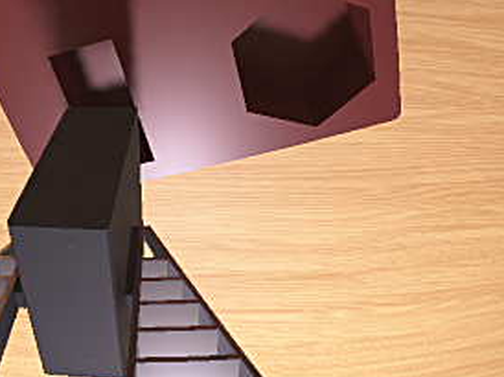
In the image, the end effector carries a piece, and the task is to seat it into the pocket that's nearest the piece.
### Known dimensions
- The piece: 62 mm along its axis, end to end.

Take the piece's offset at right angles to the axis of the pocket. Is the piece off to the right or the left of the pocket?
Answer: It's off to the right.

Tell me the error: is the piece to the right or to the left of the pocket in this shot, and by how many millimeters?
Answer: To the right, 4.4 millimeters

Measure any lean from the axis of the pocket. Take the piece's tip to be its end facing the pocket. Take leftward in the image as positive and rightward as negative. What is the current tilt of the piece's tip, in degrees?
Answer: -5°

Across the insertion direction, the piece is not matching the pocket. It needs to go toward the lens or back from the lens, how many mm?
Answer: Toward the lens, 9.6 mm.

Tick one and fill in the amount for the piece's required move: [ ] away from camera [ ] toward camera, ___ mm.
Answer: Toward camera, 9.6 mm

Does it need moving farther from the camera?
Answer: No.

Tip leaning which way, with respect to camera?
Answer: Away from the camera.

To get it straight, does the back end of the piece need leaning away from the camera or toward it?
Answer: Away from the camera

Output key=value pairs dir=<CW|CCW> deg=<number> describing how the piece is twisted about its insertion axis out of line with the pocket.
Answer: dir=CW deg=14
